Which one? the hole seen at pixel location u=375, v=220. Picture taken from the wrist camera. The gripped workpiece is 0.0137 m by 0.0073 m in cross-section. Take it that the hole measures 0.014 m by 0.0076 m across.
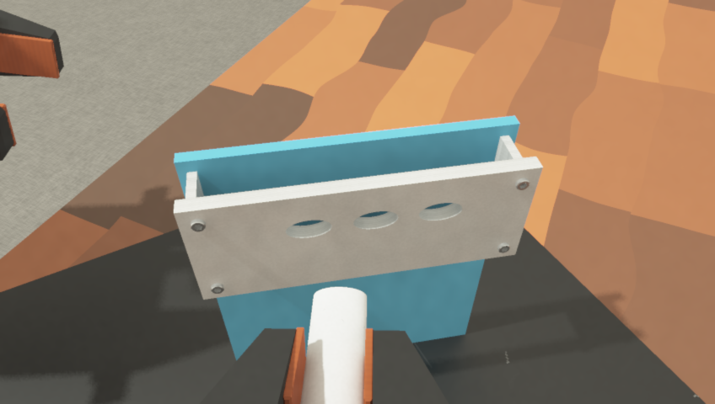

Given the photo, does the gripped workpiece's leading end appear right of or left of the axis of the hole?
Left

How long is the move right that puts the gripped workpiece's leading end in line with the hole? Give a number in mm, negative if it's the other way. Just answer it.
15

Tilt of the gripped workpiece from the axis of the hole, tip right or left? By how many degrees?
11 degrees right

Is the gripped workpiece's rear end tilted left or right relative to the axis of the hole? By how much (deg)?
11 degrees left

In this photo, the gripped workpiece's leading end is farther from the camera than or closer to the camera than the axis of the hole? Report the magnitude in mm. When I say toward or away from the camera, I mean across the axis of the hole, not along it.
8 mm closer

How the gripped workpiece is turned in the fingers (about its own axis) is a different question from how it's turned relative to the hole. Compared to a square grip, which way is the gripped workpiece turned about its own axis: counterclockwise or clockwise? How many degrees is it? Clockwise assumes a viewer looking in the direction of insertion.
0 degrees

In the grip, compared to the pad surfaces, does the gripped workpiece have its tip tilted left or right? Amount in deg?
0 degrees

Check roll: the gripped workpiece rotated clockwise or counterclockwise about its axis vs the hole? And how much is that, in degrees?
0 degrees

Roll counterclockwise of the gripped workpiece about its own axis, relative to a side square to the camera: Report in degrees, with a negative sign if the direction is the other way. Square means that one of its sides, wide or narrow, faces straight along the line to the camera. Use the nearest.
4

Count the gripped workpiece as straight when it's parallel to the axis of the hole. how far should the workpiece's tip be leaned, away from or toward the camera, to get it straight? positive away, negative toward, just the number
-9°

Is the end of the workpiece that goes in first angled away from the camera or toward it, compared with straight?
away
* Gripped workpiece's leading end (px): x=340, y=296
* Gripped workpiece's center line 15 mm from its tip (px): x=336, y=344
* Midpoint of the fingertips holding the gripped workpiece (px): x=335, y=353
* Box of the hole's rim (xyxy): [353, 211, 398, 229]
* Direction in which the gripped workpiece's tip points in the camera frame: [0.03, -0.61, 0.79]
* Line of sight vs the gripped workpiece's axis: 48 degrees
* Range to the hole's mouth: 16.6 cm
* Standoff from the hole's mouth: 30 mm
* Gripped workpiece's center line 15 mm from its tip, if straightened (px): x=350, y=348
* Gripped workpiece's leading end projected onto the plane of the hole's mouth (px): x=324, y=214
